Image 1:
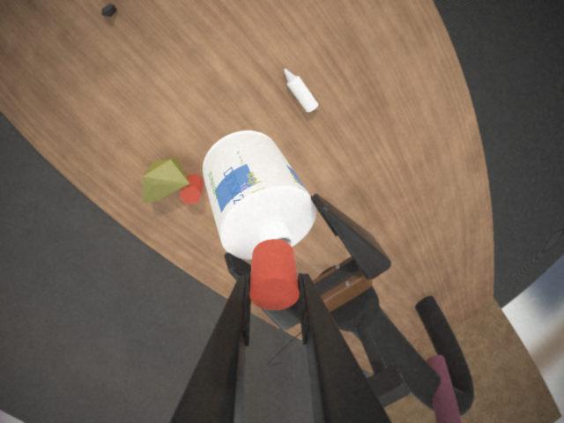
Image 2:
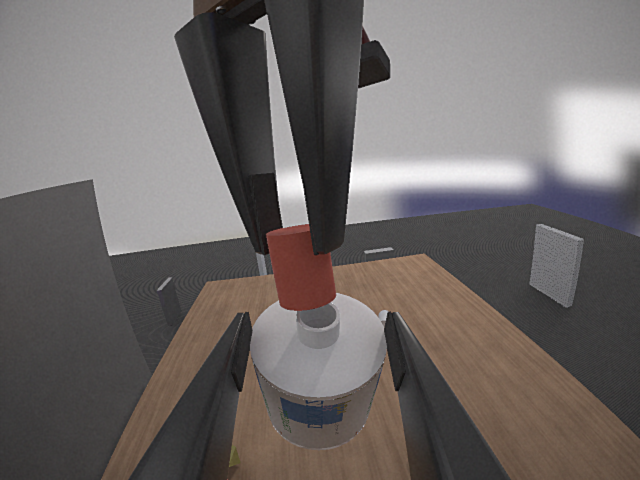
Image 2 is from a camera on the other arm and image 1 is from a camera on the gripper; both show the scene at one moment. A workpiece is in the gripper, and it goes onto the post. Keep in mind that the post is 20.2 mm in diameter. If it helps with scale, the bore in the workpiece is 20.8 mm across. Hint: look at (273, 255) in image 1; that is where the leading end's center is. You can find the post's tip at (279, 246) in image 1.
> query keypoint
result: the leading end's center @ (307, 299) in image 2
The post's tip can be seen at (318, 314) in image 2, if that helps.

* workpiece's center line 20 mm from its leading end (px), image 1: (274, 279)
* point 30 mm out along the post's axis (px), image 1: (298, 286)
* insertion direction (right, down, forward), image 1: [-0.36, -0.68, 0.63]
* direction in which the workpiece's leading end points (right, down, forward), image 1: [-0.04, -0.52, 0.85]
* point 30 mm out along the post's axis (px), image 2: (318, 261)
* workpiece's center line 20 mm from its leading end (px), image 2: (300, 256)
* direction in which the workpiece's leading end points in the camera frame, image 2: [0.15, 0.97, 0.17]
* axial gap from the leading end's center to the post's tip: 5.7 mm
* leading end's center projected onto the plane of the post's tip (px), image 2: (308, 308)
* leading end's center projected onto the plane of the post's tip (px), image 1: (270, 248)
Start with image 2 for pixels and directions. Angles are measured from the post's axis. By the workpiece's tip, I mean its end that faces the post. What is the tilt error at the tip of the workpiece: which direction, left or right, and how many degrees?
Right, 8.0°
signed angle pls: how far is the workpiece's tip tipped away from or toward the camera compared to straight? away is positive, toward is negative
-22.9°
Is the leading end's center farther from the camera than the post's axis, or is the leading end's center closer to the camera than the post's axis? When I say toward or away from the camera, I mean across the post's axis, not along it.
farther
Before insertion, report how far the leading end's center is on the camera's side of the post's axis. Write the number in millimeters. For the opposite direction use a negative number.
-4.1
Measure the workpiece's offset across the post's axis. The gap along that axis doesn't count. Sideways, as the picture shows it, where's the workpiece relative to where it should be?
Too far left
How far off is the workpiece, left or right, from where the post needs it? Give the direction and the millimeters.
4.5 mm left
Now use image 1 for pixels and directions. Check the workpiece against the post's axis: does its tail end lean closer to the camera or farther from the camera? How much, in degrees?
19.9° closer
